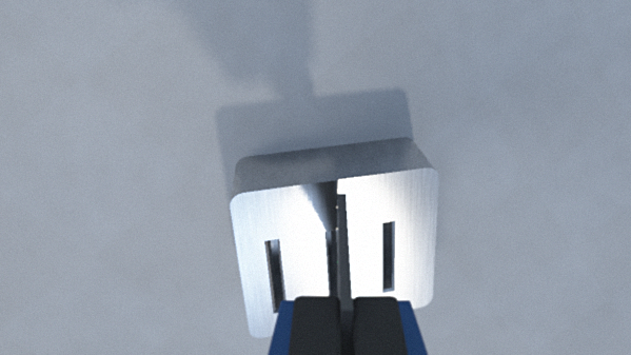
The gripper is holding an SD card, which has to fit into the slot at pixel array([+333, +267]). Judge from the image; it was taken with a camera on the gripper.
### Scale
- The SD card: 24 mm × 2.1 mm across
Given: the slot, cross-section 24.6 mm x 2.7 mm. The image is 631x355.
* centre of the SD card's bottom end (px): (341, 232)
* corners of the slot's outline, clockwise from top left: (326, 233), (336, 231), (339, 299), (330, 301)
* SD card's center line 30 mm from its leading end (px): (345, 349)
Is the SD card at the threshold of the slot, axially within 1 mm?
no
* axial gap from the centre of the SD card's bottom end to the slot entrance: 5 mm
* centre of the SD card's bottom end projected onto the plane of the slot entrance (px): (338, 220)
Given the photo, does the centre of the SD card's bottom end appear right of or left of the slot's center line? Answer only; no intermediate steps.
right
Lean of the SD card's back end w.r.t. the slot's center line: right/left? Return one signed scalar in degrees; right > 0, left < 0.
-9
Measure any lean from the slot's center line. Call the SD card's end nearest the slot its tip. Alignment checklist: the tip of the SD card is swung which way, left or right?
right
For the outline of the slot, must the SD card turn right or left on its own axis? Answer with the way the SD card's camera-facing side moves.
left
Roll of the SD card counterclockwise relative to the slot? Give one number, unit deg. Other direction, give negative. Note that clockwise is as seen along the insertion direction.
-3
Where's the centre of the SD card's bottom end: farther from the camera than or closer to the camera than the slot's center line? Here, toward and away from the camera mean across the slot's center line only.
closer
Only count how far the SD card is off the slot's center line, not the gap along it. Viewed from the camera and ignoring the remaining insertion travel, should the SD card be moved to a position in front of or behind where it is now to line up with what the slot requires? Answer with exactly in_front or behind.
behind
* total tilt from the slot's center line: 9°
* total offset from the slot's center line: 16 mm
